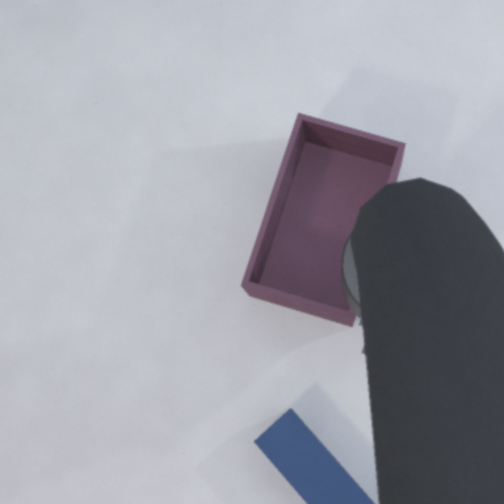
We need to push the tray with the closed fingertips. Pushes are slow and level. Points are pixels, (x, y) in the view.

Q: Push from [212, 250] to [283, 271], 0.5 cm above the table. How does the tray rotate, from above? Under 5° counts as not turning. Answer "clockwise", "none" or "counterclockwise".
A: counterclockwise
